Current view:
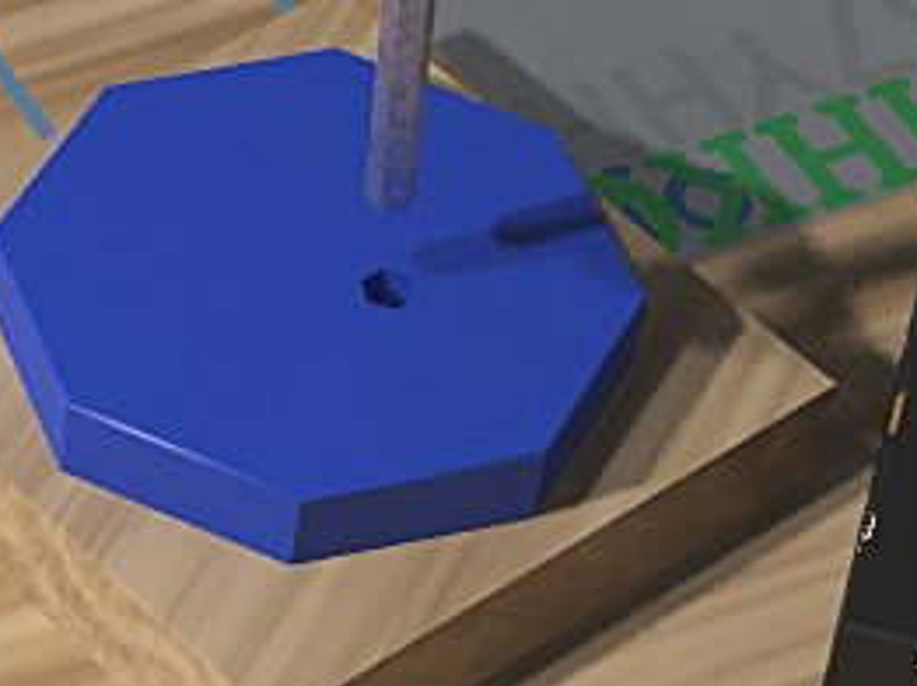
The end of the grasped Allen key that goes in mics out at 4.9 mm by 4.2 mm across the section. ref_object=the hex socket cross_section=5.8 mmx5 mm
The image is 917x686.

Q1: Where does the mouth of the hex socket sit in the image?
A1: (389, 288)

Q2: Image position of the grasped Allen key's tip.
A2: (389, 196)

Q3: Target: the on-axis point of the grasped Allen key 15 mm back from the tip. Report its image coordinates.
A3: (401, 84)

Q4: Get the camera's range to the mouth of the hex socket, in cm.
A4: 45.2 cm

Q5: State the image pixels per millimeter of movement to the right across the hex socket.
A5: 10.5

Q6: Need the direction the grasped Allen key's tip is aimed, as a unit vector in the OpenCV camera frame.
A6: [0.03, 0.46, 0.89]

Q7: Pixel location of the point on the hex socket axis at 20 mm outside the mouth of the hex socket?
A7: (416, 125)

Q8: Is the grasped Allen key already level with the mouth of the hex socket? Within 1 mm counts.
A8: No

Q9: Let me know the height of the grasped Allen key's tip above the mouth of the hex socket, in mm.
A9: 9.9

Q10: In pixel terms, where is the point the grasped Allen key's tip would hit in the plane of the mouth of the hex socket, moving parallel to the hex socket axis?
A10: (376, 276)

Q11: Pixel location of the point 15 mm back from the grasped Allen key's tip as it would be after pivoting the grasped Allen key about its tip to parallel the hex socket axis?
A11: (410, 70)

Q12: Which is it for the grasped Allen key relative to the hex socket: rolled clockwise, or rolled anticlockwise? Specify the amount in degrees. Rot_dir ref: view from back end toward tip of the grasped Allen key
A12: 24° anticlockwise

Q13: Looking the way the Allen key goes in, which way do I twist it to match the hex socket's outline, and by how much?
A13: Clockwise, 24°

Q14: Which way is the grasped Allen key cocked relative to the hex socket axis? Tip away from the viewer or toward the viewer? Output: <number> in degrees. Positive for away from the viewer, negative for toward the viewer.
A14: 8

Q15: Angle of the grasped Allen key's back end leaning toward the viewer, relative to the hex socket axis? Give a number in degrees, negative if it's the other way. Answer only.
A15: 8

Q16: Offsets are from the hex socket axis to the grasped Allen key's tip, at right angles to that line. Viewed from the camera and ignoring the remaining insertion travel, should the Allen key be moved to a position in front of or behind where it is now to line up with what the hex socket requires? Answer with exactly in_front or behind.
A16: in_front

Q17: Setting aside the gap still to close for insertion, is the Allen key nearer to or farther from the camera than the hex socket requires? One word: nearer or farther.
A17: farther

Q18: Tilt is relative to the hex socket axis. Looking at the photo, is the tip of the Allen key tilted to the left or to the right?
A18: To the right.

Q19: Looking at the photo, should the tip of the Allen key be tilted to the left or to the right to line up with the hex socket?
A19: To the left.

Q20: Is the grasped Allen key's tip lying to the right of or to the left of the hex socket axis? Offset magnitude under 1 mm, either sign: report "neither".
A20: Left
